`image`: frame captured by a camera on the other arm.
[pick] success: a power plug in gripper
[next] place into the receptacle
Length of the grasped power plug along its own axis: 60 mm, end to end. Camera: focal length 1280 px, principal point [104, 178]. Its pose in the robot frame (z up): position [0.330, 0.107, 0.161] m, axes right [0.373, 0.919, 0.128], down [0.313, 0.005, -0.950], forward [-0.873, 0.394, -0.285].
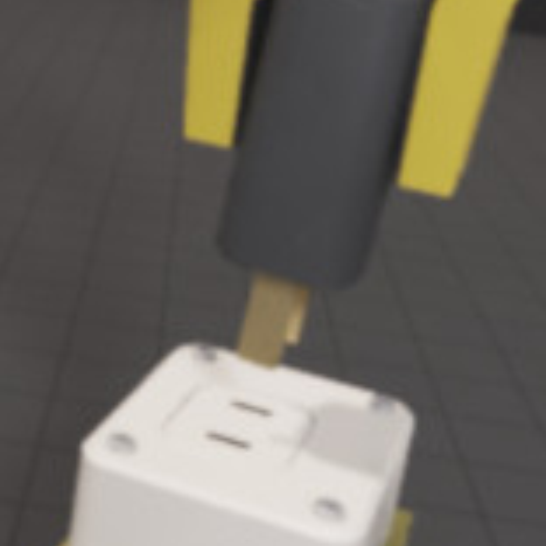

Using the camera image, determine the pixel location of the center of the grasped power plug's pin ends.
[267, 350]

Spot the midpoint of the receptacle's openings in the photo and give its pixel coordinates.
[240, 424]

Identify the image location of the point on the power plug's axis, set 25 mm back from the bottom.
[305, 201]

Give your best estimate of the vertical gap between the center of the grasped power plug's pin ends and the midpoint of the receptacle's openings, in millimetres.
11.8

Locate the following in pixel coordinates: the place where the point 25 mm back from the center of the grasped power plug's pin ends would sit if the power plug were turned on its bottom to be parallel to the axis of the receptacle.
[294, 198]

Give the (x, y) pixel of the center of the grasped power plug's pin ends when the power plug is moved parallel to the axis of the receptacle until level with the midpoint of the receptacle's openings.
[255, 417]

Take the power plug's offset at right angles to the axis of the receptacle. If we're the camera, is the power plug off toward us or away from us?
away from us

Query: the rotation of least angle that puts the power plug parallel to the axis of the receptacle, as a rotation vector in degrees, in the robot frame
[2, -4, 0]

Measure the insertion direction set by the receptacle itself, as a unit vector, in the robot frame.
[0.00, 0.00, -1.00]

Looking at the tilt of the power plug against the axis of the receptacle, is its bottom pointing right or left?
left

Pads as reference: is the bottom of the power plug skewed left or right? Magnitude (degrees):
4° left

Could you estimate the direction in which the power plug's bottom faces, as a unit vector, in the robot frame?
[-0.06, -0.04, -1.00]

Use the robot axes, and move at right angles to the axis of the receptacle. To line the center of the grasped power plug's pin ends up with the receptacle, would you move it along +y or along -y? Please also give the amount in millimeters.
3.5 mm -y
